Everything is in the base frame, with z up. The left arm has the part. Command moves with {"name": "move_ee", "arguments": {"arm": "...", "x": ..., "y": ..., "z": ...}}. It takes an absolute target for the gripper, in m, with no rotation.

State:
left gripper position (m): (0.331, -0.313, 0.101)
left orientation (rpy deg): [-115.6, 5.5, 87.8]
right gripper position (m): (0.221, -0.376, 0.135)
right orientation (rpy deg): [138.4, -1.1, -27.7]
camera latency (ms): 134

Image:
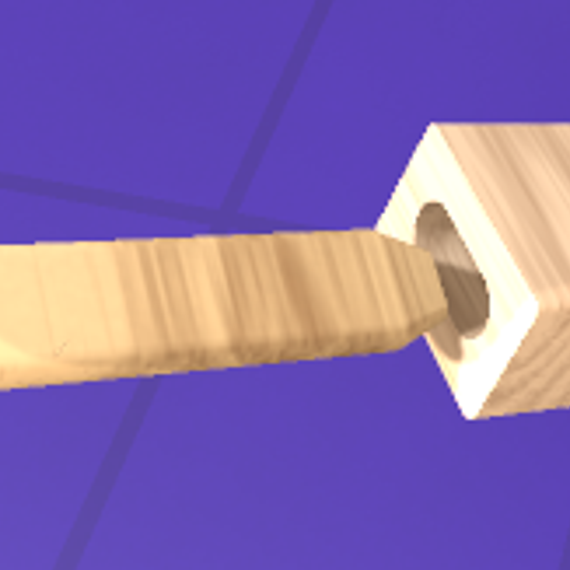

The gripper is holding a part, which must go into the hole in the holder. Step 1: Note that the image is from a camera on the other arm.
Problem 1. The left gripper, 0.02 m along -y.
{"name": "move_ee", "arguments": {"arm": "left", "x": 0.331, "y": -0.333, "z": 0.101}}

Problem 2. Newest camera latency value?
134 ms
